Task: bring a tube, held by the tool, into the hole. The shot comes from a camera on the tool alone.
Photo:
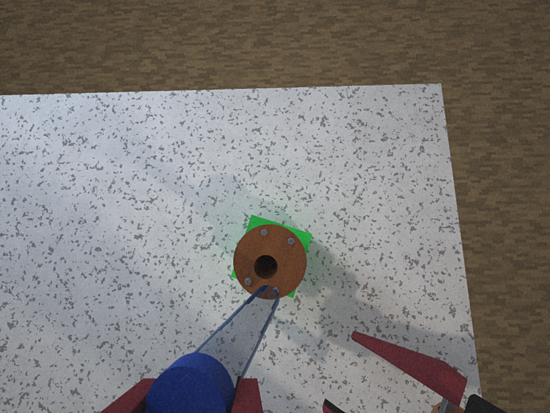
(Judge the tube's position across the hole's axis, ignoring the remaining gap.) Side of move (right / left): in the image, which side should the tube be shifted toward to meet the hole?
Left

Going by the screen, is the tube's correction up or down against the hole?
The correction is up on the screen.

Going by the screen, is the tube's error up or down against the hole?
The error is down on the screen.

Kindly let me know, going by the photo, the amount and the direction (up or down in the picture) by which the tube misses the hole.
Down, 21.8 mm

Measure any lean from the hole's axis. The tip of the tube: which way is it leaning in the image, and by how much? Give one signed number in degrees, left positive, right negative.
-8.4°

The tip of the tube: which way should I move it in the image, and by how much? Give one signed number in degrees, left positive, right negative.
8.4°
